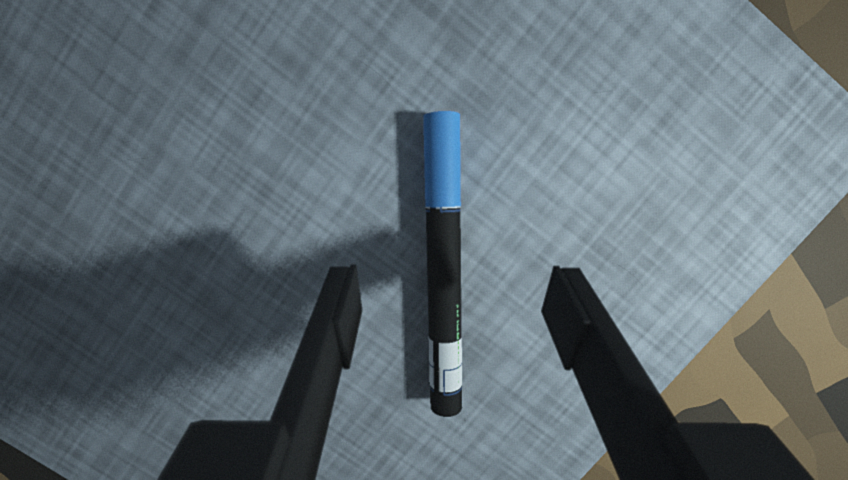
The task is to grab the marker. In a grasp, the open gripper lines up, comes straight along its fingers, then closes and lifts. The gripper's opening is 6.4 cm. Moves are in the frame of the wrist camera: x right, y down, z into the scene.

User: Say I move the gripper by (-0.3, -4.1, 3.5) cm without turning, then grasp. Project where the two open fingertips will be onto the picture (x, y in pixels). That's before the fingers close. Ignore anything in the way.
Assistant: (369, 185) and (511, 186)

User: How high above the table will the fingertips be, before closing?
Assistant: 1.0 cm

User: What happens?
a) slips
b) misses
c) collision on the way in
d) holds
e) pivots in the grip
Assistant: d

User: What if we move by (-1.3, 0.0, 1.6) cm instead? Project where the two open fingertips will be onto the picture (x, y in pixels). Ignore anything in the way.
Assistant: (334, 281) and (497, 282)
